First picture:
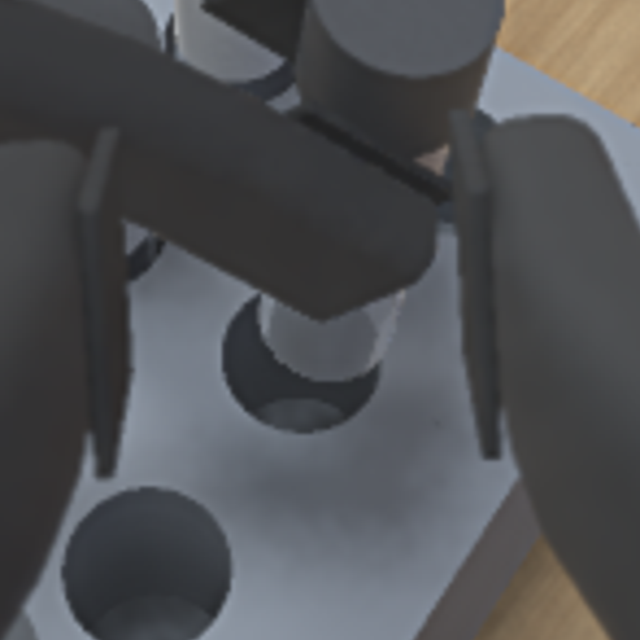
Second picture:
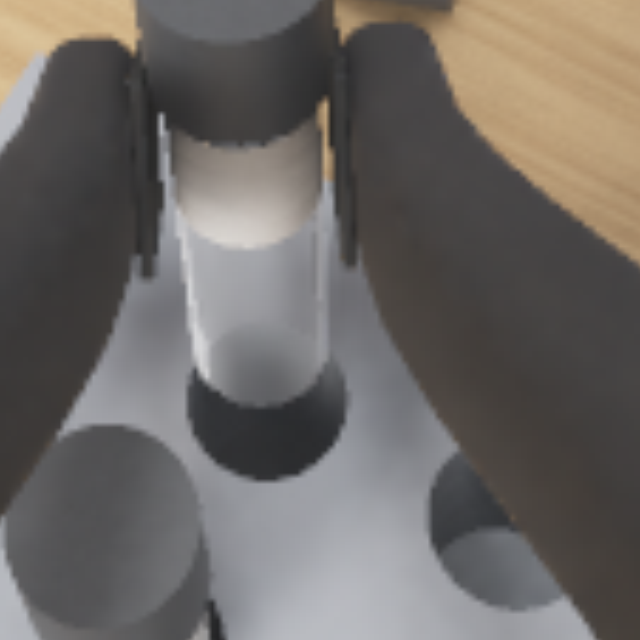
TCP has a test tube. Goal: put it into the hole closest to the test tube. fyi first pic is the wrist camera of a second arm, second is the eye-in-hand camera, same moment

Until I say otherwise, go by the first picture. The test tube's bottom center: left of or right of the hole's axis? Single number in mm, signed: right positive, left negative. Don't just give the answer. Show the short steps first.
Bottom at (325, 323), hole at (301, 356)
Gap along the axis ≈ 5.6 mm
Pushed straight in, it lands at (323, 356)
Its miss has a component of 21.8 px right
Scale that way ≈ 12.37 px/mm
Offset = 21.8 / 12.37 = 1.8 mm
Final answer: 1.8

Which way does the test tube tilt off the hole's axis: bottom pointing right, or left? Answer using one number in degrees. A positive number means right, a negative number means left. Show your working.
Bottom at (325, 323)
30 mm back along its center line: (373, 130)
If it were straight, that would be at (333, 122)
The difference has a component of 40.4 px right
At about 14.11 px/mm, that's 40.4 / 14.11 = 2.9 mm
Its rear end leans asin(2.9 / 30) = 6° that way, so its bottom points left
Final answer: -6

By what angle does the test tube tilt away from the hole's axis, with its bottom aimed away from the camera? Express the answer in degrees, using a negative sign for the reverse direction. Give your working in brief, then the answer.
Bottom at (325, 323)
30 mm back along its center line: (373, 130)
If it were straight, that would be at (333, 122)
The difference has a component of 4.3 px towards the camera
At about 12.38 px/mm, that's 4.3 / 12.38 = 0.3 mm
Its rear end leans asin(0.3 / 30) = 1° that way, so its bottom points away from the camera
Final answer: 1

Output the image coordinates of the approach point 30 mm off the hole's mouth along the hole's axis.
(307, 164)

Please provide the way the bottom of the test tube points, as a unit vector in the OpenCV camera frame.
[-0.09, 0.65, 0.75]

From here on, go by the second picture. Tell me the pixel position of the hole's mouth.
(266, 399)

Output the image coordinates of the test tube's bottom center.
(260, 348)

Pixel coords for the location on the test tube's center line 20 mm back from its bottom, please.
(249, 208)

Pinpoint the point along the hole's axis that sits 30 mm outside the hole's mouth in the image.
(249, 226)

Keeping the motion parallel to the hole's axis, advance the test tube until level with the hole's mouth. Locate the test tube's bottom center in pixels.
(263, 377)

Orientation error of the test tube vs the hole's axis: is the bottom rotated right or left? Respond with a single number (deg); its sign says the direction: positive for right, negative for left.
-1
